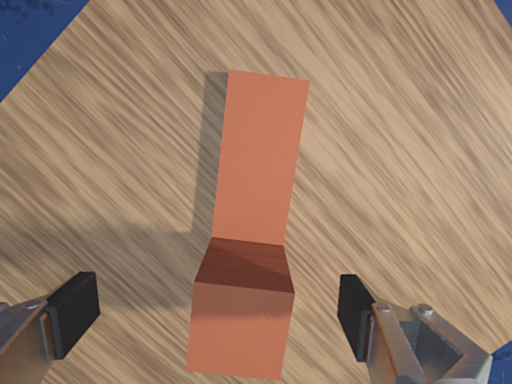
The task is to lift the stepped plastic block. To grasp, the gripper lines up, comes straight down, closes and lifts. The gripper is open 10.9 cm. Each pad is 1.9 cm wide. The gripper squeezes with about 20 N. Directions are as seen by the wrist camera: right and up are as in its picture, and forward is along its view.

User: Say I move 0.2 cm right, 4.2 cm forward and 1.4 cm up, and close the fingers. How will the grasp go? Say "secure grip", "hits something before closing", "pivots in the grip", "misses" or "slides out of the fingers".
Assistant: secure grip

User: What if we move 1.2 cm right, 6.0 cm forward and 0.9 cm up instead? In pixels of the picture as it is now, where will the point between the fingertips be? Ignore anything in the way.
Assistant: (248, 248)

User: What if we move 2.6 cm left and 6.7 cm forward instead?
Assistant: (193, 260)

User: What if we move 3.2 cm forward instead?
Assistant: (226, 274)

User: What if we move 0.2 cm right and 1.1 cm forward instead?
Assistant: (225, 286)

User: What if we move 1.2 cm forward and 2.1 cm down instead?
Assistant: (221, 327)

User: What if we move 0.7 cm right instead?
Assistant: (235, 294)

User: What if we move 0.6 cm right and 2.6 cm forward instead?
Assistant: (236, 277)
